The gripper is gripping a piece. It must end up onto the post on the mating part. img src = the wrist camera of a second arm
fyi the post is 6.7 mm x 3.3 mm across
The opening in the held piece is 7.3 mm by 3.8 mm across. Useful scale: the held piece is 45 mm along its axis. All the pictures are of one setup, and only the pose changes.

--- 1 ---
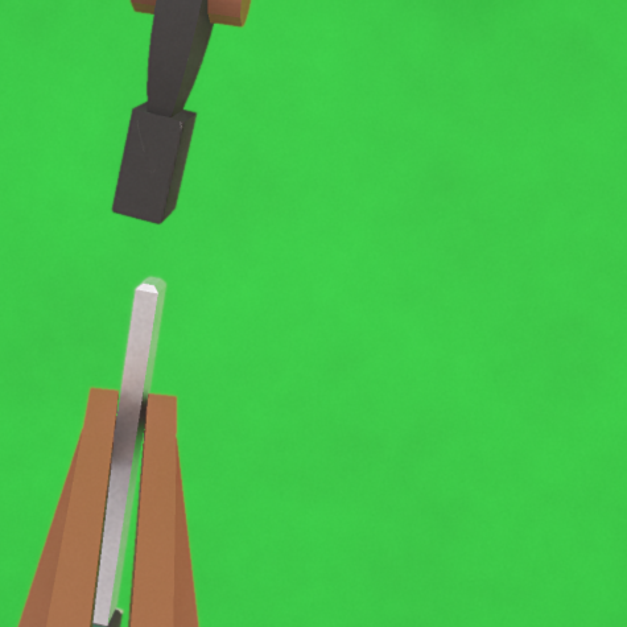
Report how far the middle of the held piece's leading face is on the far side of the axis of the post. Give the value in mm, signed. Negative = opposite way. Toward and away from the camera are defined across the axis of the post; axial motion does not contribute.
-2.0
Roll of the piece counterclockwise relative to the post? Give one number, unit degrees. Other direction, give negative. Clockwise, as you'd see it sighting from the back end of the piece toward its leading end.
0
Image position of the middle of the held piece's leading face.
[143, 211]
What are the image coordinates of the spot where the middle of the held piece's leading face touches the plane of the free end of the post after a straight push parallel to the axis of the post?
[133, 281]

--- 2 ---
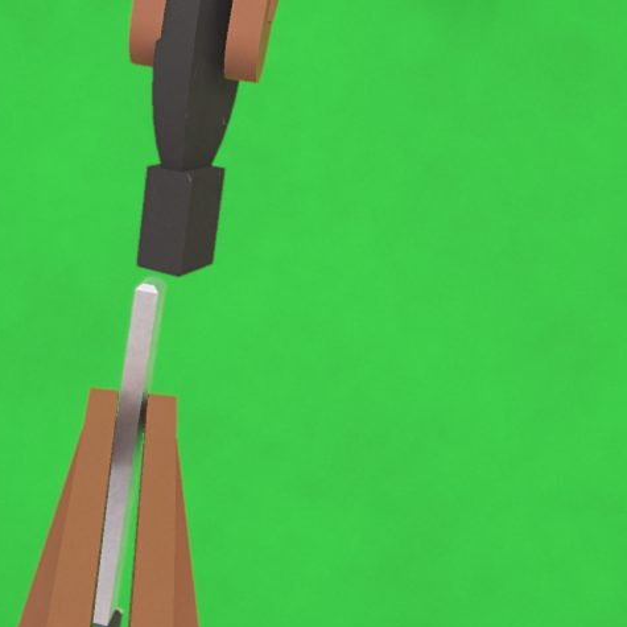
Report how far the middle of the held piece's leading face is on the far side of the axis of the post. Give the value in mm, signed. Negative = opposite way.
-0.3
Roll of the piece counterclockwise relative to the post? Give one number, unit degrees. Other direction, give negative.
-18
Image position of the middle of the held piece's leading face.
[175, 265]
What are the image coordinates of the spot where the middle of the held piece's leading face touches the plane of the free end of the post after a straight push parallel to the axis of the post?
[172, 284]

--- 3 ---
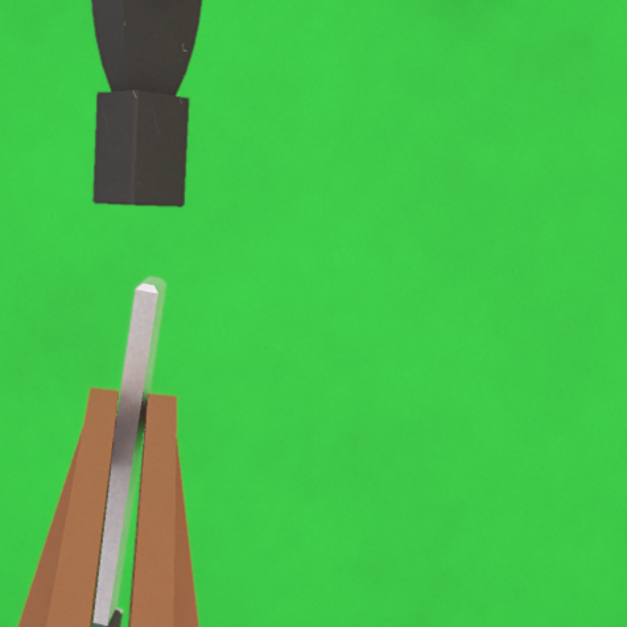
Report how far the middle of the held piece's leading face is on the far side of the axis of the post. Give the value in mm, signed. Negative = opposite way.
-10.8
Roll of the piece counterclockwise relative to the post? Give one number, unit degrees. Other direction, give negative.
-31
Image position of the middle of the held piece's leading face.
[138, 205]
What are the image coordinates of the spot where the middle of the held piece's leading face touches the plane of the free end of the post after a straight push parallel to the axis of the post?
[125, 296]

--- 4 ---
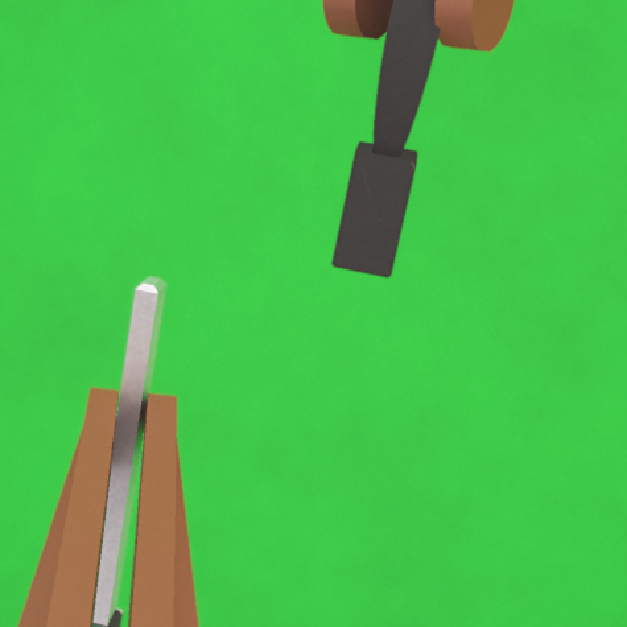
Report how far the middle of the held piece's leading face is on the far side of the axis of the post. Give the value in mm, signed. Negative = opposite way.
-15.2
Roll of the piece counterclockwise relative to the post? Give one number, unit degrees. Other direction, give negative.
-2
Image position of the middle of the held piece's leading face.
[362, 263]
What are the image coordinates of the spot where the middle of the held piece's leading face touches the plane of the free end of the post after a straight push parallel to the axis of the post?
[346, 342]

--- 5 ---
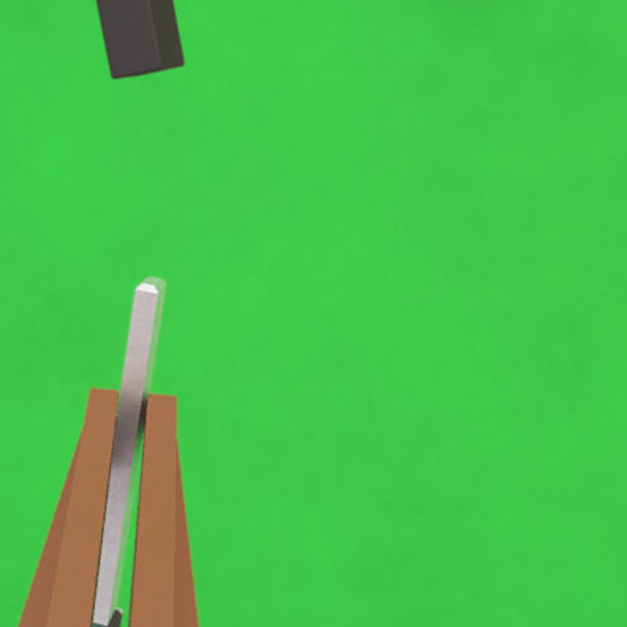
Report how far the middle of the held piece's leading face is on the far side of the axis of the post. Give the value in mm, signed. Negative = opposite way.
-4.2
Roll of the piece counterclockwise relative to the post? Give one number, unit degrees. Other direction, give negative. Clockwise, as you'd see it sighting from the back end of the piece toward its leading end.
-7
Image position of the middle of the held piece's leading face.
[149, 72]
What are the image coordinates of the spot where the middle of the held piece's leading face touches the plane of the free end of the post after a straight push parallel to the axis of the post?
[119, 283]

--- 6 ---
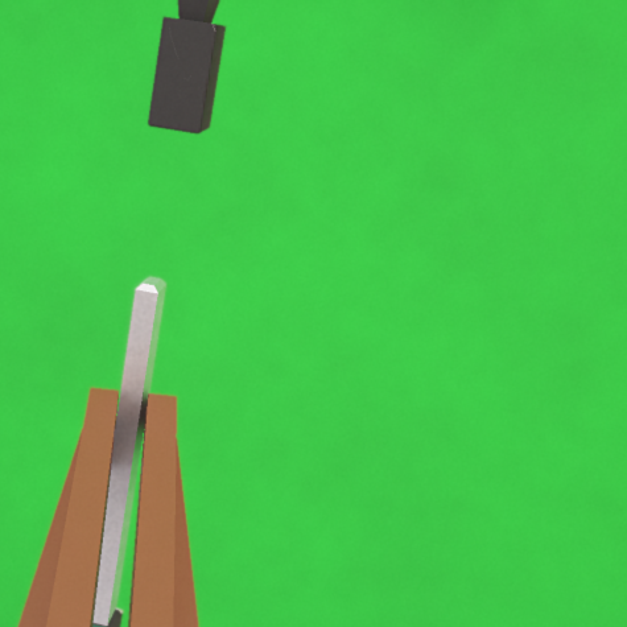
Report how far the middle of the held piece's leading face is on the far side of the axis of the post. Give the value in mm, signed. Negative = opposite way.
-1.1
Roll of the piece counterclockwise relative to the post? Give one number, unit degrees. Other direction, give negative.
1
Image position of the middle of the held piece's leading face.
[179, 127]
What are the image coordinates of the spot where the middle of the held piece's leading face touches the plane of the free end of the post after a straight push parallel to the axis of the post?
[155, 283]

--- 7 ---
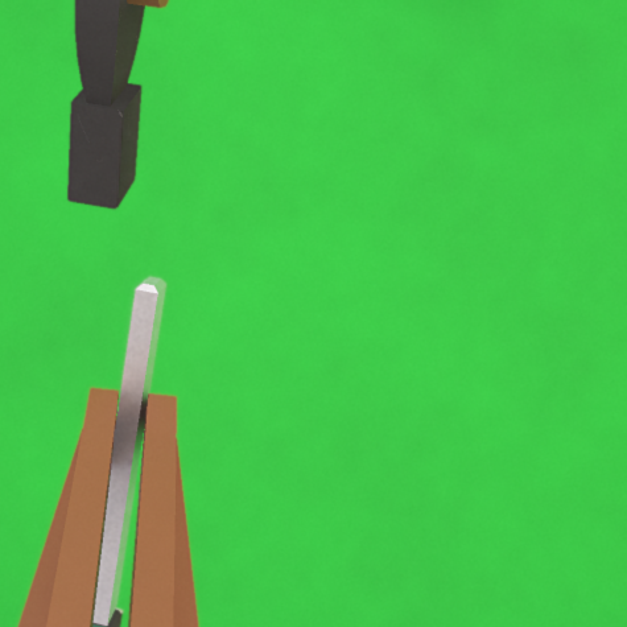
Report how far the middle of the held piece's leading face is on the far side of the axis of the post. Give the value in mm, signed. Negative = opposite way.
-0.6
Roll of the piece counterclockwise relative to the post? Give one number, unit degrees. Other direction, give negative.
0
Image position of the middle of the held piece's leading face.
[101, 190]
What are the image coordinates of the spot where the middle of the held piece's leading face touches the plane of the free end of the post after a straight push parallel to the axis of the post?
[90, 273]

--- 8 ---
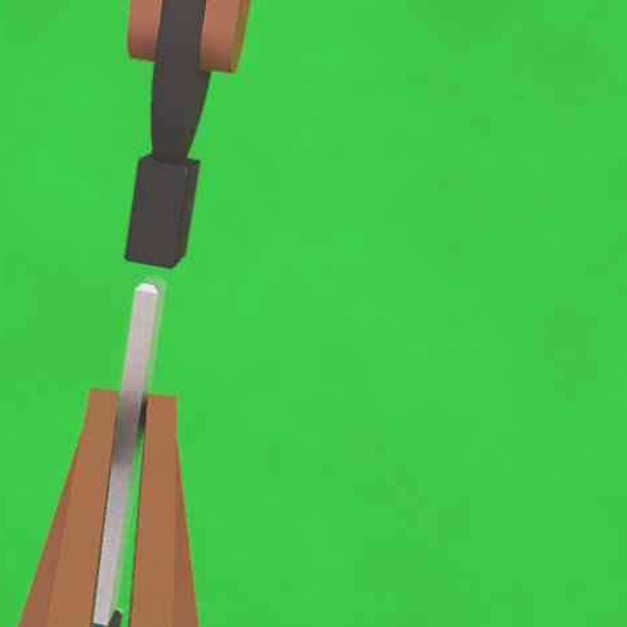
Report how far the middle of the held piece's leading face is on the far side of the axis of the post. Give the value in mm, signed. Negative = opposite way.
0.0
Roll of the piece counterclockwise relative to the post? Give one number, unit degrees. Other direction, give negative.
0
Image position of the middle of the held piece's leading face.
[155, 258]
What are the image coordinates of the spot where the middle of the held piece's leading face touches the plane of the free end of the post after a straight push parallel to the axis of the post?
[152, 281]
